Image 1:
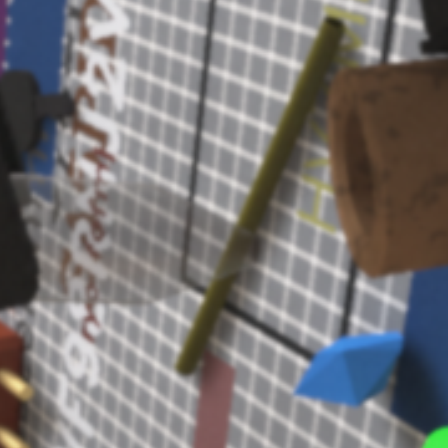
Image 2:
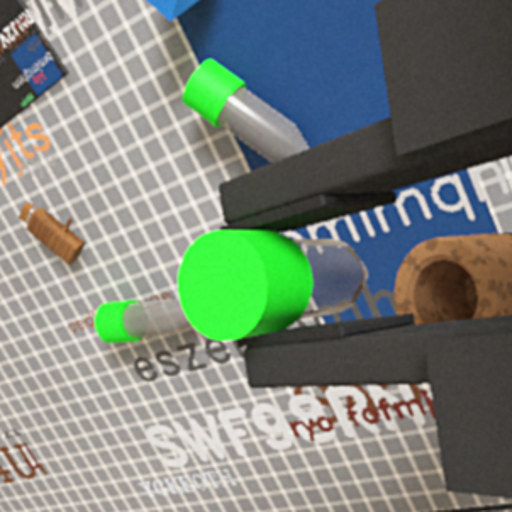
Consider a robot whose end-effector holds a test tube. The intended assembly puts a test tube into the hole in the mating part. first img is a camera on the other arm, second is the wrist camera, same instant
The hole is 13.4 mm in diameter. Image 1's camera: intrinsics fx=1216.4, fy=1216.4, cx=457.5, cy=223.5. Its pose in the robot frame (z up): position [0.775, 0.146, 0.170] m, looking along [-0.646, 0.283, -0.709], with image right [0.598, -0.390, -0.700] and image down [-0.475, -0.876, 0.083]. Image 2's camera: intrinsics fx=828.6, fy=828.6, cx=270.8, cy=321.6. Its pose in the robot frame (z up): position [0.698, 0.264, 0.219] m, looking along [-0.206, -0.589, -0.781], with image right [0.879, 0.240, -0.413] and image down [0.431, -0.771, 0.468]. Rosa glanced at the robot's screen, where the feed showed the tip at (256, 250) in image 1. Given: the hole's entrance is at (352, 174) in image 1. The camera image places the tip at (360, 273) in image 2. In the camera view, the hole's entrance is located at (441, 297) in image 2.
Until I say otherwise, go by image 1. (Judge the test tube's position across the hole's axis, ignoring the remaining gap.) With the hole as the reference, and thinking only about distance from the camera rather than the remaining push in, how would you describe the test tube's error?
Further from the camera than the target
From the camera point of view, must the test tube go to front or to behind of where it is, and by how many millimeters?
To front, 10.1 mm
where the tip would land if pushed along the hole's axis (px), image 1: (340, 237)
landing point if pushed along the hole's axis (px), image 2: (391, 270)
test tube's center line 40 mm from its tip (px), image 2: (229, 285)
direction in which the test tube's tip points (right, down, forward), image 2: [0.54, -0.09, 0.84]
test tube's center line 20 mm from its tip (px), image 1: (59, 239)
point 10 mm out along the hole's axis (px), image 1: (253, 188)
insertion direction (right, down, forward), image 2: [0.71, -0.11, 0.69]
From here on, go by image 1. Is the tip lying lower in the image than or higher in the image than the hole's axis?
lower
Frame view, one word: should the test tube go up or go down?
up
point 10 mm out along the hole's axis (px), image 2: (407, 303)
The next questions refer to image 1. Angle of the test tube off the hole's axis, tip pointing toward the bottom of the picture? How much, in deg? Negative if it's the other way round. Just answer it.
+12
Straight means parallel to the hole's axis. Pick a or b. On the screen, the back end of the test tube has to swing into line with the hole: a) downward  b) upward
a
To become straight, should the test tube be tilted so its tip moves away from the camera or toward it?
It should be tilted so its tip moves toward the camera.
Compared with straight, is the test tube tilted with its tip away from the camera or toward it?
It's tilted with its tip away from the camera.
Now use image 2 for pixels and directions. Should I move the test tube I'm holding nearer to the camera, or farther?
I should move it nearer.
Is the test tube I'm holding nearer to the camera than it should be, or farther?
It's farther than it should be.
